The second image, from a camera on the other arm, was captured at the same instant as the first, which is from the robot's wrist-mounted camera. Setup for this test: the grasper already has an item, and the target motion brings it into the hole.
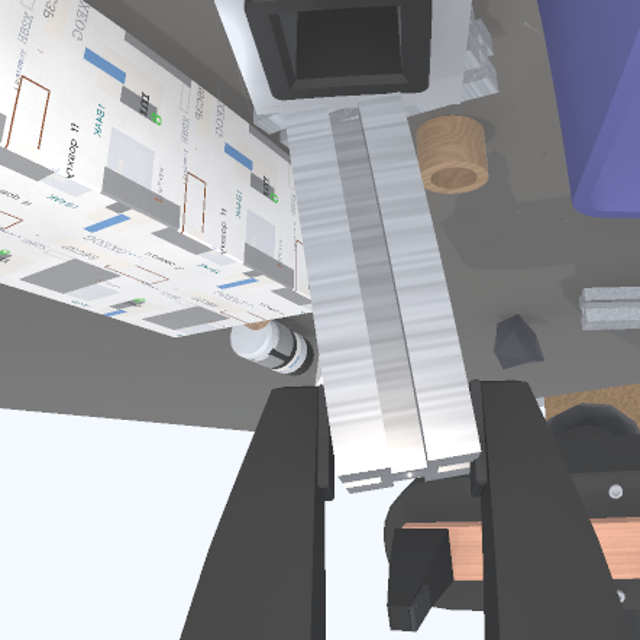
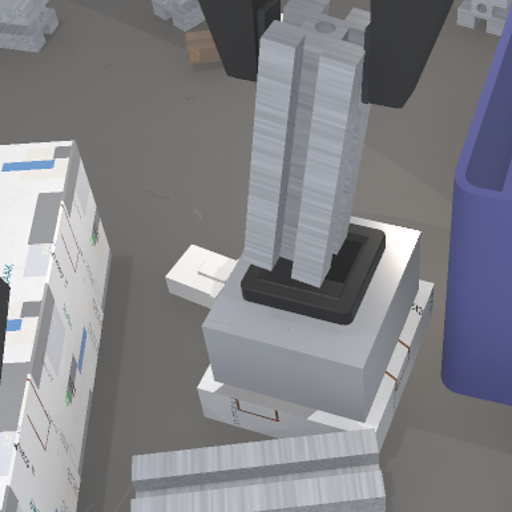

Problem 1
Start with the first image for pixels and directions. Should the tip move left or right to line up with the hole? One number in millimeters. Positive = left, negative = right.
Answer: 0
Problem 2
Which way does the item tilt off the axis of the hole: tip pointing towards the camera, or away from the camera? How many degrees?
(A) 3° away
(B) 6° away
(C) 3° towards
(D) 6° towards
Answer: B
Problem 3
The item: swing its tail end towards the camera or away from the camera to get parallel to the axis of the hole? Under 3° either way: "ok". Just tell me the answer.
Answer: Away
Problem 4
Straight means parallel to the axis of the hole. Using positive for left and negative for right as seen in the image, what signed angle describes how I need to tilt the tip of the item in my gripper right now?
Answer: -8°
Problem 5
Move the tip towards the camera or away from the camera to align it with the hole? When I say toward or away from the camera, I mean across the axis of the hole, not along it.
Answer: Towards
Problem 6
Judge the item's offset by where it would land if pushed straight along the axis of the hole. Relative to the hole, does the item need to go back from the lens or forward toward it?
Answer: Forward toward the lens, 9 mm.
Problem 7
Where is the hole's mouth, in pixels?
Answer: [344, 50]
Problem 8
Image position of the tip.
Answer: [347, 135]
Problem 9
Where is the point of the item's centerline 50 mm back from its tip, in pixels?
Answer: [395, 394]
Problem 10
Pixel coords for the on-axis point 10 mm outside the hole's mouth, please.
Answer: [345, 93]
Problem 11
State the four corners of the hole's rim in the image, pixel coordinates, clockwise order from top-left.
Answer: [278, 19], [400, 10], [402, 79], [295, 85]
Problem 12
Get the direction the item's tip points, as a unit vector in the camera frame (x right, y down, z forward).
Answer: [-0.15, -0.96, 0.22]
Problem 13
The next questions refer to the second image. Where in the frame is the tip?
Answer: [296, 248]
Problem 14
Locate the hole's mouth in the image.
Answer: [313, 258]
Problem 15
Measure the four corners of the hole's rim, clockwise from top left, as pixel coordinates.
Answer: [292, 223], [362, 239], [337, 294], [263, 276]
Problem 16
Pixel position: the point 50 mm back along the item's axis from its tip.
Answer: [318, 80]
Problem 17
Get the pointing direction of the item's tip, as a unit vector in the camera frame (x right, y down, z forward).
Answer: [-0.10, 0.66, 0.75]
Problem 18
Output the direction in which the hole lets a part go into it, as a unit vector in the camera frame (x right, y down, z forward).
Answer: [0.06, 0.63, 0.77]
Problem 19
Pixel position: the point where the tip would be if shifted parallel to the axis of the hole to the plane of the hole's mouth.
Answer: [299, 282]
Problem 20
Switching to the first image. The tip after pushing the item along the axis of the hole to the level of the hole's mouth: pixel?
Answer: [346, 79]
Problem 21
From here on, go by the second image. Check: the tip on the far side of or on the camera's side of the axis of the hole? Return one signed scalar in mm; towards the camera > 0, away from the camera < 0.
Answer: +8
